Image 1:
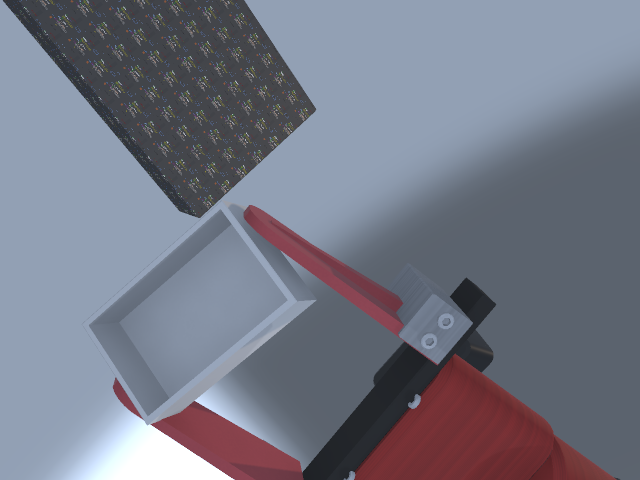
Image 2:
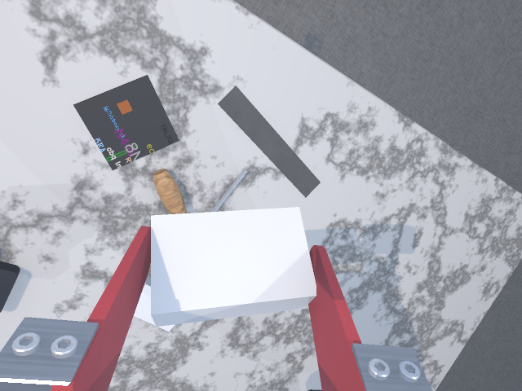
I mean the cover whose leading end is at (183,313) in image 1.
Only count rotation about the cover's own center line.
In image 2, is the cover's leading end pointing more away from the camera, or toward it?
Away
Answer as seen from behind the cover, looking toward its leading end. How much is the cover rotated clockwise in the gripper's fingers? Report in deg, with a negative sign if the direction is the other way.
-11.5
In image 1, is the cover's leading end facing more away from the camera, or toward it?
Toward
